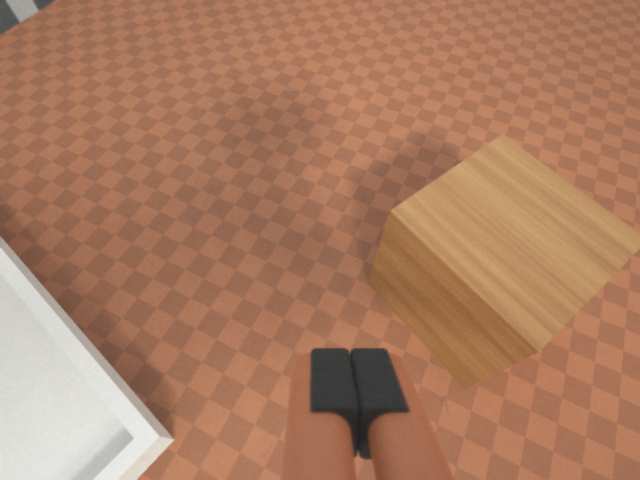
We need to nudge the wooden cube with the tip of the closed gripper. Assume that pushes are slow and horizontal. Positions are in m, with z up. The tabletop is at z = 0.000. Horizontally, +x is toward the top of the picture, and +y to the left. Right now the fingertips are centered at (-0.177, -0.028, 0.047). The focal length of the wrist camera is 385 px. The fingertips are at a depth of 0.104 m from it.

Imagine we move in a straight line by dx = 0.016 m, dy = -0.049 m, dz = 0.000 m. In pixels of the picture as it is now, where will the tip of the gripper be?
(514, 314)

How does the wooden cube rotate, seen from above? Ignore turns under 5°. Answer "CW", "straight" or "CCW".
CCW
